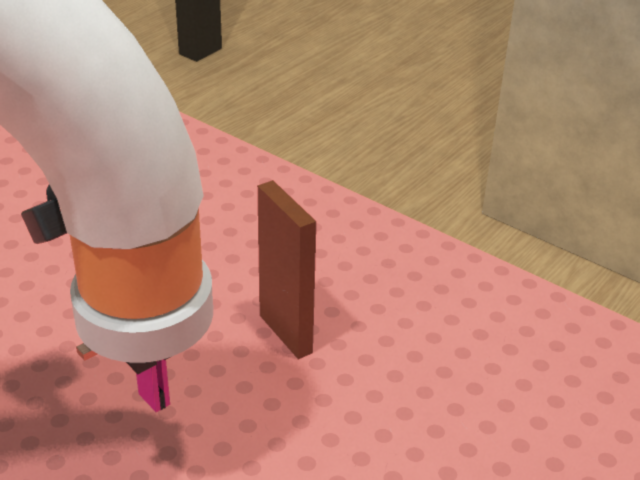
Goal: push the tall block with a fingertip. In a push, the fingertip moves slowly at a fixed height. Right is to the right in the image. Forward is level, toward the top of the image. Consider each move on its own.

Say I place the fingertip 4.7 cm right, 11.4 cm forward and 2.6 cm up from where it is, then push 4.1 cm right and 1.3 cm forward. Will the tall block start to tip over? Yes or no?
Yes

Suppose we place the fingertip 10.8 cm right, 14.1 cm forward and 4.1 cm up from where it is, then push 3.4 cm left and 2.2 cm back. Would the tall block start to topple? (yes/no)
yes

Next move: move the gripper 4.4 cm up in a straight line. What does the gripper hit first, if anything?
Nothing
